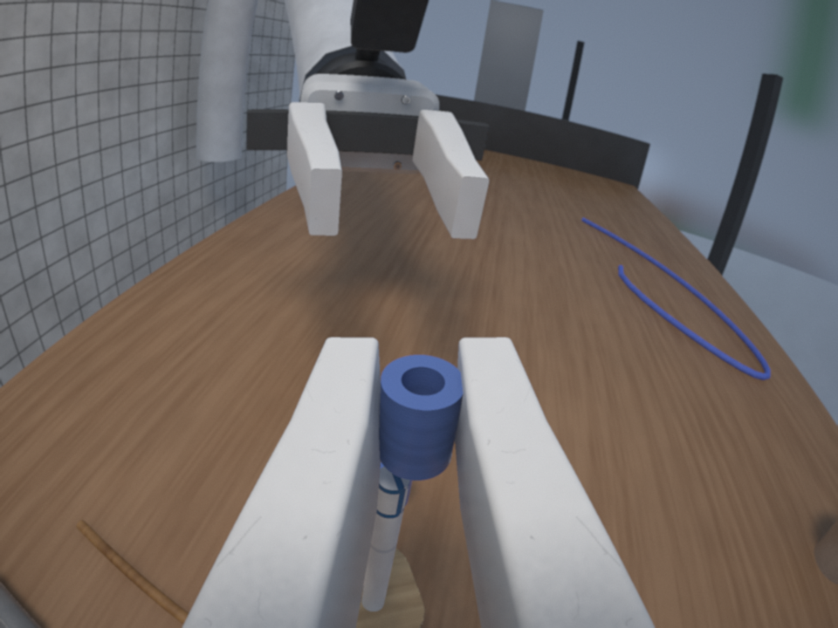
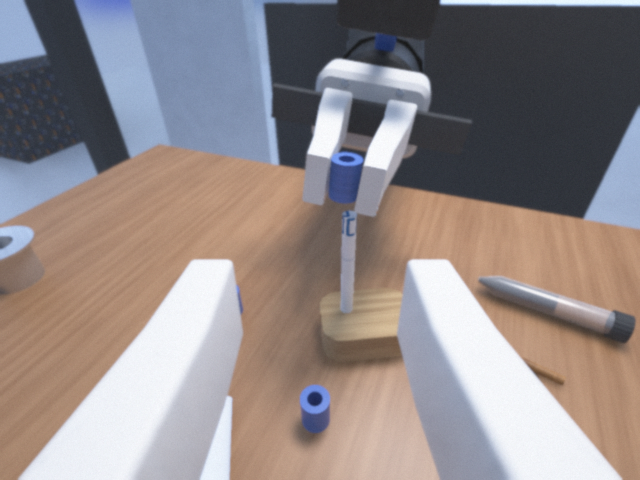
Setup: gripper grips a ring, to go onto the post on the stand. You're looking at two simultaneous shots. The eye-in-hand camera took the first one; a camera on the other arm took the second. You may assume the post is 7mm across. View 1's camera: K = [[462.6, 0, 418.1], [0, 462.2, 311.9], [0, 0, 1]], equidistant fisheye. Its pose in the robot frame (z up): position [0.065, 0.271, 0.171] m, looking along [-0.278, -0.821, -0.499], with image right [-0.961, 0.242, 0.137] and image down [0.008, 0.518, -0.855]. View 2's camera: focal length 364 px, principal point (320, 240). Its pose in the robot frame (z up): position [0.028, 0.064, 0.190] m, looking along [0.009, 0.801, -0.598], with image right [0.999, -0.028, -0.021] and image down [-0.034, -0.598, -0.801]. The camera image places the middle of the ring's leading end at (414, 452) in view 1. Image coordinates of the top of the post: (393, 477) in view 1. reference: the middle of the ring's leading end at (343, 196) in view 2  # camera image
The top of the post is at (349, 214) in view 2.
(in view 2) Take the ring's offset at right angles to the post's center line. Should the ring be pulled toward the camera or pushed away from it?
pulled
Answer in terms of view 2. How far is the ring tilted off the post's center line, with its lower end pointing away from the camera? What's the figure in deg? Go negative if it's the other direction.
-1.4
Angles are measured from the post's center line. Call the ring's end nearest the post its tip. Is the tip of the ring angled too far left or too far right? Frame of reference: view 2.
Too far left
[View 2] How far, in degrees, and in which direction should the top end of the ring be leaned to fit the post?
3.6° to the left
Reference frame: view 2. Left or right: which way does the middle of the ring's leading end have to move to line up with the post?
Right
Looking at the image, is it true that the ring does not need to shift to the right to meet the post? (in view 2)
No
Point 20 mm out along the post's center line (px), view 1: (404, 408)
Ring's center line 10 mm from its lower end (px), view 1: (419, 417)
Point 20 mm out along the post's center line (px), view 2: (350, 177)
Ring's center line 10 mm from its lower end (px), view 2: (345, 176)
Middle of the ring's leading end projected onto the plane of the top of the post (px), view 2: (343, 212)
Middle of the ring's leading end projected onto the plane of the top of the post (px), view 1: (409, 481)
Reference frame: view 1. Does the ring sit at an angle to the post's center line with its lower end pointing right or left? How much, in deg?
3.1° right
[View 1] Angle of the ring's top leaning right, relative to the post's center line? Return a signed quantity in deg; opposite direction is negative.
-3.1
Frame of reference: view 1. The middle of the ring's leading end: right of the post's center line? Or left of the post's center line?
Right
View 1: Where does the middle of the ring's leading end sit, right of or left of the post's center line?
Right
